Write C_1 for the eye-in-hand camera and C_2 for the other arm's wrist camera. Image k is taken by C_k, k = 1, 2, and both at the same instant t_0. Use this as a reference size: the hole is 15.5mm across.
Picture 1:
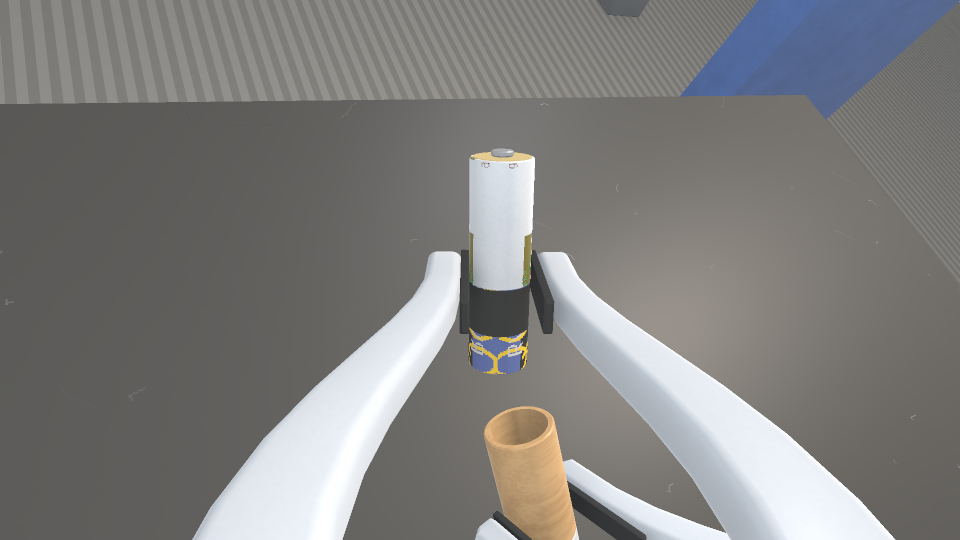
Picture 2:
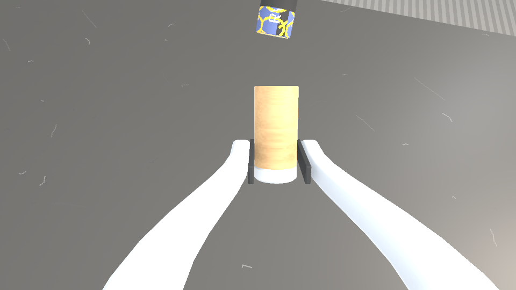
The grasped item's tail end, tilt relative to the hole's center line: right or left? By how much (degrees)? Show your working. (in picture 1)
Leading end at [497, 361]
50 mm back along its center line: [502, 156]
If it were straight, that would be at [450, 161]
The difference has a component of 51.5 px right
At about 4.59 px/mm, that's 51.5 / 4.59 = 11.2 mm
Its tail end leans asin(11.2 / 50) = 13° that way, so its leading end points left
So: right, 13 degrees
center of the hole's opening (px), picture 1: [518, 426]
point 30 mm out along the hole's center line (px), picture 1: [494, 322]
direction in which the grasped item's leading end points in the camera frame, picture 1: [-0.01, 0.94, 0.33]
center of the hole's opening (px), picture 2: [276, 86]
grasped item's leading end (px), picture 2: [272, 35]
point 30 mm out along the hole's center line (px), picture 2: [277, 10]
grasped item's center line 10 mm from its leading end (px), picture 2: [277, 9]
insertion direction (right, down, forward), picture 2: [0.00, 0.98, 0.18]
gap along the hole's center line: 20.3 mm
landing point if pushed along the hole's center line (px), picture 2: [272, 86]
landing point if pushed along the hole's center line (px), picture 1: [513, 430]
